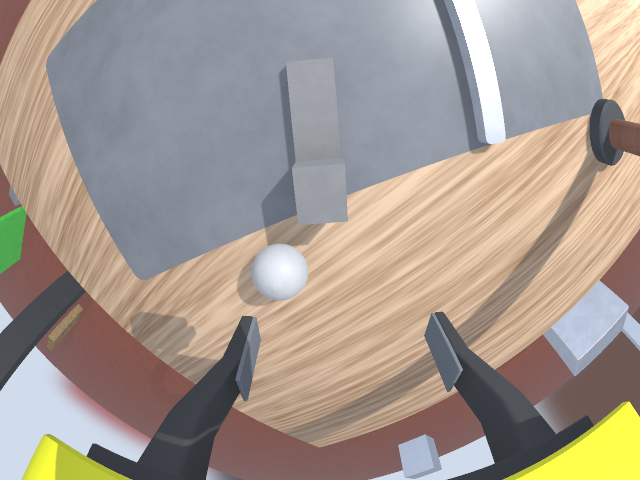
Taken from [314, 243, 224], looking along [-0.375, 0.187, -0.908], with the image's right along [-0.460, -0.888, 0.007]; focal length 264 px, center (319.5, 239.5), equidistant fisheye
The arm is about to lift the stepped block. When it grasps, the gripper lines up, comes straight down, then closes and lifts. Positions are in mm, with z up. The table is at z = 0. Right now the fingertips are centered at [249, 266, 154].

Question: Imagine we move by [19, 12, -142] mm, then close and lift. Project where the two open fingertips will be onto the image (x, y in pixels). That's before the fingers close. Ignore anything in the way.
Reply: [268, 196] and [345, 195]

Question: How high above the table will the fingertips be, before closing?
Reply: 12 mm

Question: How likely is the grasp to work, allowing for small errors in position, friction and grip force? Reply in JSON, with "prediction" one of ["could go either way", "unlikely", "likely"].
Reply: {"prediction": "could go either way"}
